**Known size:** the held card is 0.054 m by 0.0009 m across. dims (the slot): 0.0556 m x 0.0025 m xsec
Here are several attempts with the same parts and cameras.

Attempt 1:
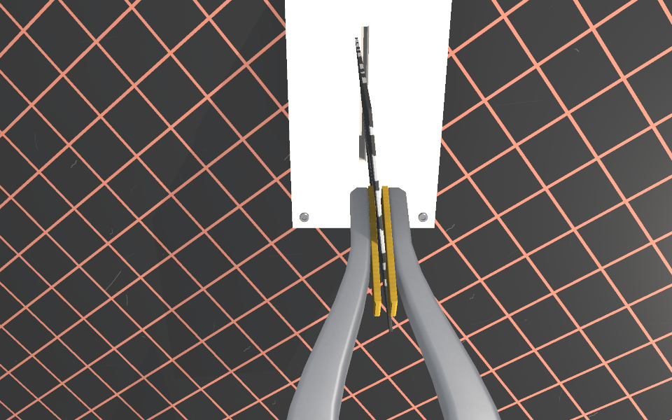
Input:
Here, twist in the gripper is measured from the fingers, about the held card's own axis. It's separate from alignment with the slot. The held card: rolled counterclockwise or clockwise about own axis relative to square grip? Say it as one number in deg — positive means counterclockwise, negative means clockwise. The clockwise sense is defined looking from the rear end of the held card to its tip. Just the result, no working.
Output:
7
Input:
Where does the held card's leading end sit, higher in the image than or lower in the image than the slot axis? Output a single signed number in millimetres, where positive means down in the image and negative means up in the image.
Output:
-4
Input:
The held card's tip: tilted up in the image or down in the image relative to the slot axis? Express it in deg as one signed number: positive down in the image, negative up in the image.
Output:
0
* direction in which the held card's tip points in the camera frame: [0.00, -0.42, 0.91]

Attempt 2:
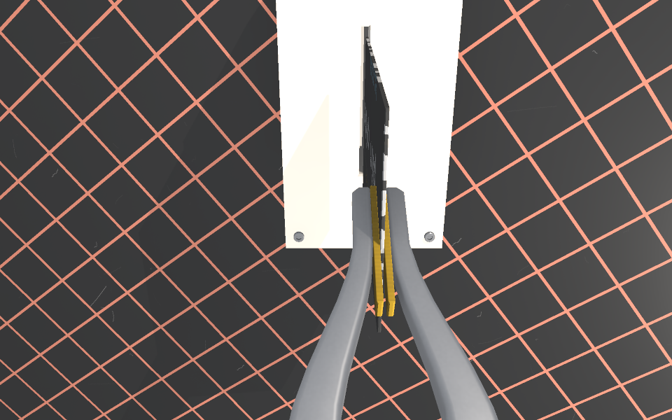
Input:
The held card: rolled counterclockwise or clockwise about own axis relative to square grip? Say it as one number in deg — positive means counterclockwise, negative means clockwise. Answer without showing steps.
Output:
0
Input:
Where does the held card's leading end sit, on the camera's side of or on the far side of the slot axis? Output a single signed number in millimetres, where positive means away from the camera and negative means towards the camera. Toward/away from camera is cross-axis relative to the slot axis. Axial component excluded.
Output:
0
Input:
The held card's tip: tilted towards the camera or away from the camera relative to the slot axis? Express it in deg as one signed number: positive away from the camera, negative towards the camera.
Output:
0
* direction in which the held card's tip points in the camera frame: [0.00, -0.42, 0.91]
